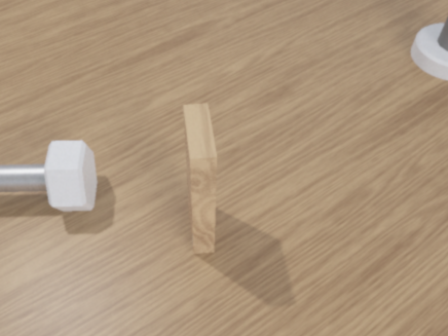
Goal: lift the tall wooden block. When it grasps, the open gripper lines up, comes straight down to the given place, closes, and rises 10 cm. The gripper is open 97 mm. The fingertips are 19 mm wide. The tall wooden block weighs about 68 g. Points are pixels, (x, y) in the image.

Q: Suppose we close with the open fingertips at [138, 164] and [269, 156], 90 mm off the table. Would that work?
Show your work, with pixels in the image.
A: Way in: clear.
The fingers overlap it by 30 mm from their tips.
Width at the pads: 18 mm
Once gripped, the pads press on it head-on.
Weight: about 68 g
Center of mass: [200, 185], 1 mm horizontally from the middle of where it's gripped
The pads can hold that.
Answer: Yes.
